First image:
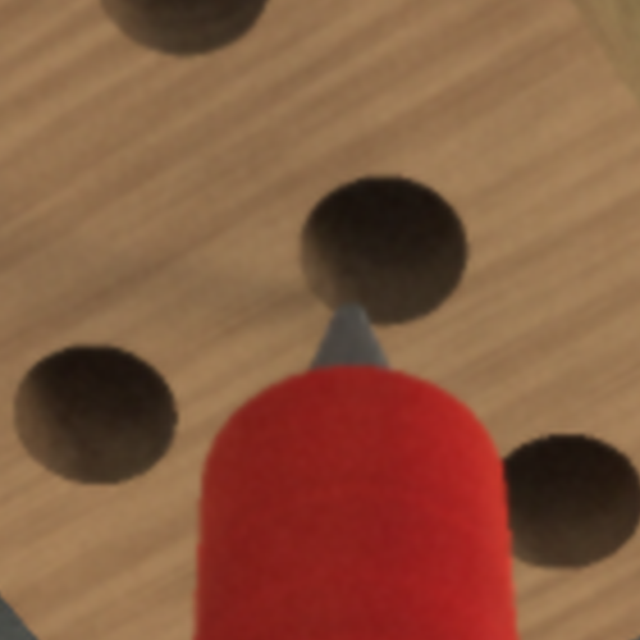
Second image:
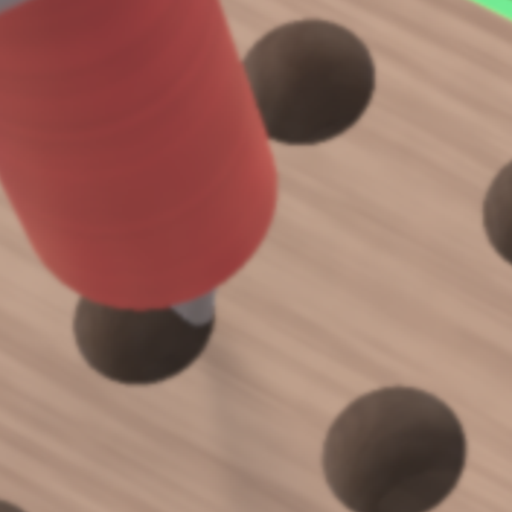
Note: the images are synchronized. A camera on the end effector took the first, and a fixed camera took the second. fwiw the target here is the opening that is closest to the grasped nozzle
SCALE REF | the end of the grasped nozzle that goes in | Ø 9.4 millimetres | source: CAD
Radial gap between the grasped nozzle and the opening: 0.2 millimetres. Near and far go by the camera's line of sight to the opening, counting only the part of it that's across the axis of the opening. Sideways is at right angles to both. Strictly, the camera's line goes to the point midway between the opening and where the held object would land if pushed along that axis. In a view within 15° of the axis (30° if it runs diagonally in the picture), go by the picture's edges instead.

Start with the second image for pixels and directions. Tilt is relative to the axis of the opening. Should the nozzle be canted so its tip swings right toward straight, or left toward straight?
Right

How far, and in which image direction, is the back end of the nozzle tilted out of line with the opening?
4° to the right

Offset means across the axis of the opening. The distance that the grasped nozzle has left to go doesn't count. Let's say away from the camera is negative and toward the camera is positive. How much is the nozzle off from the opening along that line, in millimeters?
+2 mm

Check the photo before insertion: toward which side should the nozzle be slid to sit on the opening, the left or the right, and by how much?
The left, 3 mm
